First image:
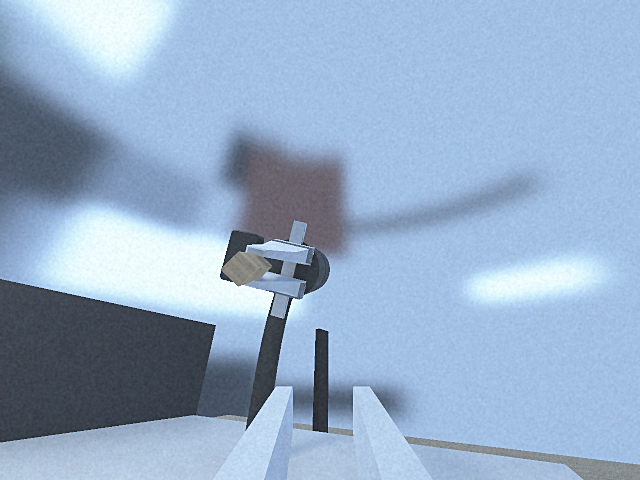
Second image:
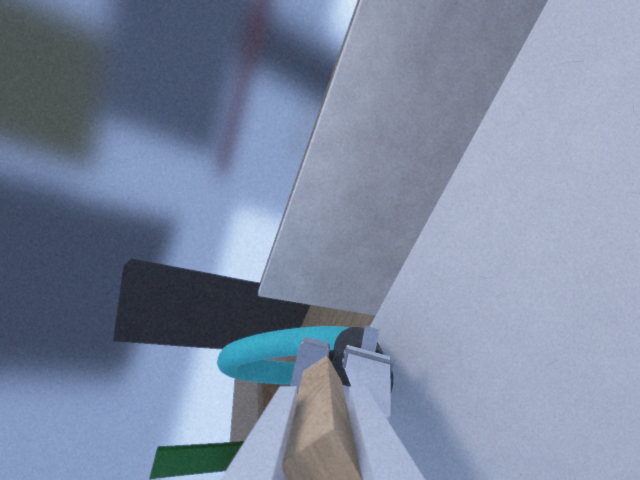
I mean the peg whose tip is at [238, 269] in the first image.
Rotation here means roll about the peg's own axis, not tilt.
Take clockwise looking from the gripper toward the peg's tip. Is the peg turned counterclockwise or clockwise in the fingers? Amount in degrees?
31° counterclockwise
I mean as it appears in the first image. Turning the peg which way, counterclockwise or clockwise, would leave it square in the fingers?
counterclockwise
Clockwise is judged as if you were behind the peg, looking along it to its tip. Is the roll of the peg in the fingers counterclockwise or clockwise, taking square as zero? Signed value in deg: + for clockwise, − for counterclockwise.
-31
